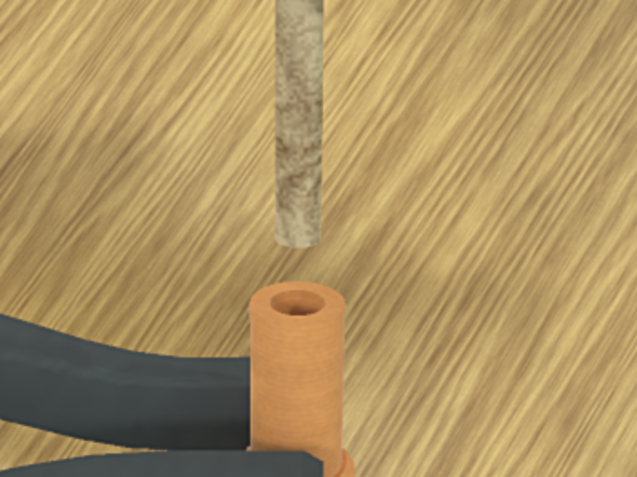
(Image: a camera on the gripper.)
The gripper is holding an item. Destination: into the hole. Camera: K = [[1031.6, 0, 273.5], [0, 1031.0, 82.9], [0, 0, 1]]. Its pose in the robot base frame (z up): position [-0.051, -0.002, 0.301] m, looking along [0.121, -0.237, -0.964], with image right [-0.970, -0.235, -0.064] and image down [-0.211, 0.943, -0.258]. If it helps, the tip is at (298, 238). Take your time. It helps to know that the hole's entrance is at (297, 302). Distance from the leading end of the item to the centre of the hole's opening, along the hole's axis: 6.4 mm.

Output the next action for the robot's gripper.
Shift the item 3.0 mm closer to the camera. Then slide it straight in.

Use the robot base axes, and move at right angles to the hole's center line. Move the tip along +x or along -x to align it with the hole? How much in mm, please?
-x, 0.4 mm

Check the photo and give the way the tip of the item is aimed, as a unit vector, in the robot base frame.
[-0.17, 0.85, -0.50]

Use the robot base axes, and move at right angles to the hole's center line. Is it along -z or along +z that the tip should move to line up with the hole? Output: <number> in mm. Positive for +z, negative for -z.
2.6

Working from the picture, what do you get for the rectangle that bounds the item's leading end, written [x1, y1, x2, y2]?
[275, 229, 321, 247]

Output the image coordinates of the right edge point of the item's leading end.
(321, 238)

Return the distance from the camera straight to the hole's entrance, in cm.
11.6 cm

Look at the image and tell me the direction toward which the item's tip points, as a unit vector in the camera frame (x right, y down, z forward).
[0.00, 0.97, 0.26]

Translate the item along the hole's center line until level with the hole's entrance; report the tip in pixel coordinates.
(297, 290)

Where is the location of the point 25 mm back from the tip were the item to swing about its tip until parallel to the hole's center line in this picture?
(299, 18)
